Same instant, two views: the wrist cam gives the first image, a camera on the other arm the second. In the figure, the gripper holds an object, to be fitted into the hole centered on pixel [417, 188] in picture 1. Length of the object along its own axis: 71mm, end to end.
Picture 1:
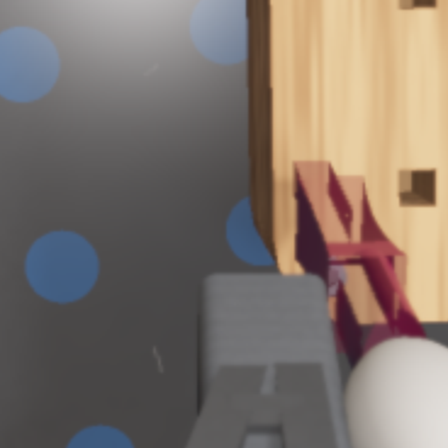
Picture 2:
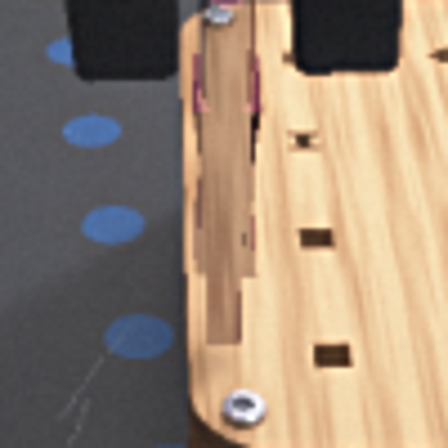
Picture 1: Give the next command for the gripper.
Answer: Swing the object's rear end 11 deg toward the top of the picture, pivoting on its tip. Move the object 11.8 mm to the right and 1.5 mm toward the bottom of the picture. Then guide it straight in.
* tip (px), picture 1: (310, 176)
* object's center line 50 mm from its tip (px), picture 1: (395, 371)
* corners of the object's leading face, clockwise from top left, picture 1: (293, 160), (328, 159), (327, 193), (292, 193)
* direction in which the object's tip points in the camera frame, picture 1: [-0.04, -0.34, 0.94]
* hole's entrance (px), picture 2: (332, 355)
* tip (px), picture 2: (223, 333)
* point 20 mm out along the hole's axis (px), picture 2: (337, 202)
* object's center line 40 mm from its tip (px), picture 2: (227, 56)
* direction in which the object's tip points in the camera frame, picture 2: [0.02, 0.80, 0.59]
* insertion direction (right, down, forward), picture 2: [0.02, 0.90, 0.43]
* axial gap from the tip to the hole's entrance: 1.8 mm
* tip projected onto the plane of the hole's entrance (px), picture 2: (223, 345)
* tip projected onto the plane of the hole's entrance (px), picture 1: (308, 174)
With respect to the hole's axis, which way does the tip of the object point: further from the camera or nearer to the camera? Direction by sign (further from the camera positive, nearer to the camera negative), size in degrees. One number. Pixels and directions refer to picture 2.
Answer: +11
